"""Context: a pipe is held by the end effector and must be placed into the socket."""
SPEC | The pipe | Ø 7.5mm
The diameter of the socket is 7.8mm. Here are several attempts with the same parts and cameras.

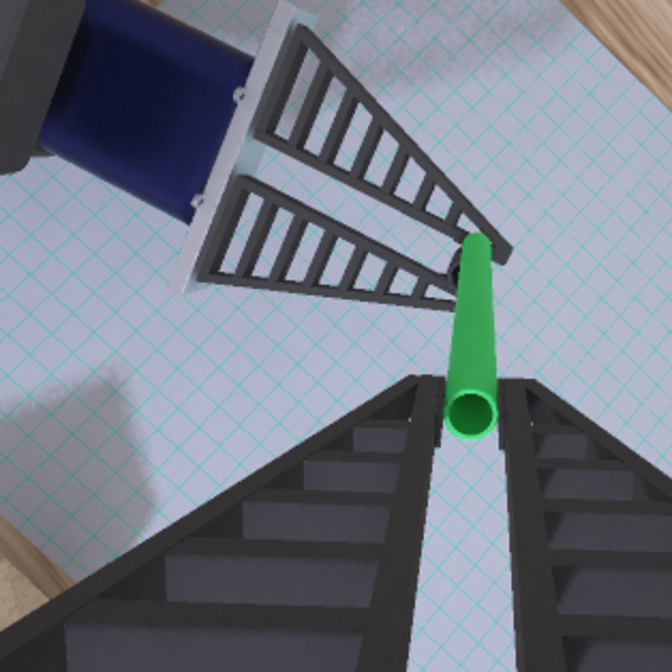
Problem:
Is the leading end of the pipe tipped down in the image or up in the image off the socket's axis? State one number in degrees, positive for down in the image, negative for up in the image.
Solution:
0

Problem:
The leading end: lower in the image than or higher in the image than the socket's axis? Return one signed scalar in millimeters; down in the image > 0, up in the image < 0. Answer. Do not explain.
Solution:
-10.0

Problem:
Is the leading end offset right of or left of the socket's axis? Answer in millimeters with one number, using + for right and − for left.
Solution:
3.6
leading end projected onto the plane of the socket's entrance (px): (477, 241)

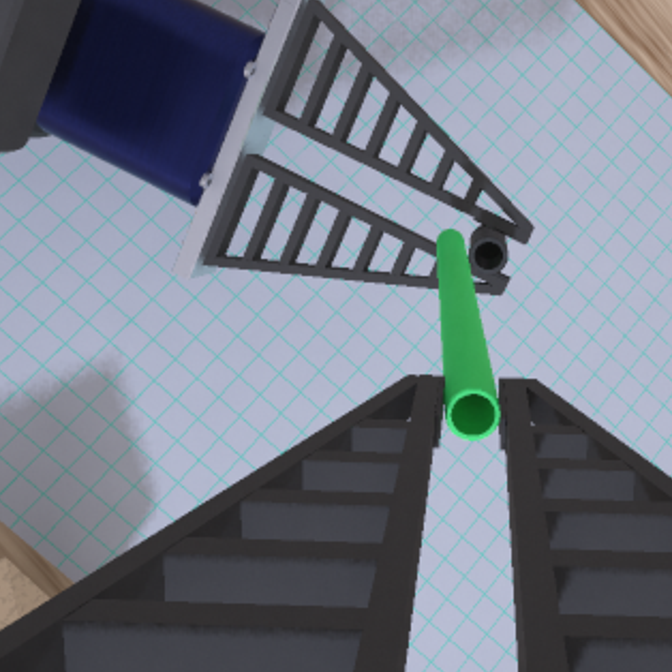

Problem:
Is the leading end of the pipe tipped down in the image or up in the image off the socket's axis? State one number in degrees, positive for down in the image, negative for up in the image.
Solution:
0

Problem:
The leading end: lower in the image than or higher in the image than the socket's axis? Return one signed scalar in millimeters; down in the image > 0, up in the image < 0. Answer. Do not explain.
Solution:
-4.0

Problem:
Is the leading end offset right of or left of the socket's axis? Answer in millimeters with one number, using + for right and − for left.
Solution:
-10.2
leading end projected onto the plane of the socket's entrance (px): (450, 241)

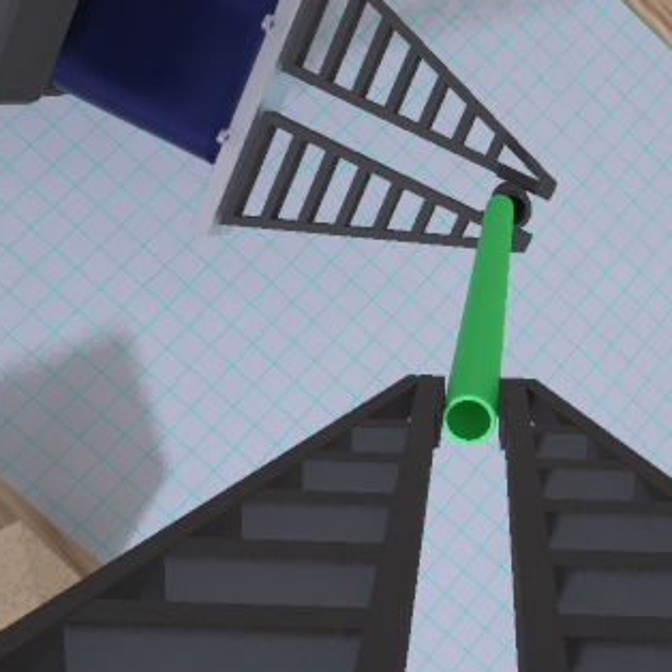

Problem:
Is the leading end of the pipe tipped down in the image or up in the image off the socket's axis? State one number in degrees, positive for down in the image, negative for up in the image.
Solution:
-5

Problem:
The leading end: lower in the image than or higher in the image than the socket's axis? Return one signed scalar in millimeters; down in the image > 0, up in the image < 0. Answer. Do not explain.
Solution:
-0.6

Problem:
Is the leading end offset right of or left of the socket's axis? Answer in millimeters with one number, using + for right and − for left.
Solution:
-3.2
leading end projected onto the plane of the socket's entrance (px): (499, 208)

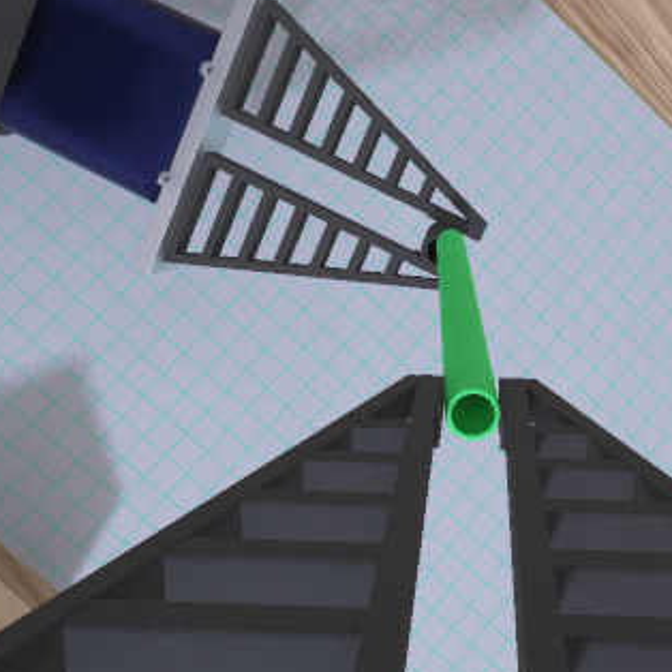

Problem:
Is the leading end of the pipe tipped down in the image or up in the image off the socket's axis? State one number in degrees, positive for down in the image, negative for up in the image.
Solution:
0

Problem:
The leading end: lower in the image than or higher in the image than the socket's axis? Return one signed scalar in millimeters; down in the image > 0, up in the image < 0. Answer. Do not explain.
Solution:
-3.5

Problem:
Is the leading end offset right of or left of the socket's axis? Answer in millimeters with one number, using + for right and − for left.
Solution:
3.1
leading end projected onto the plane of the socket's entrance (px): (451, 239)
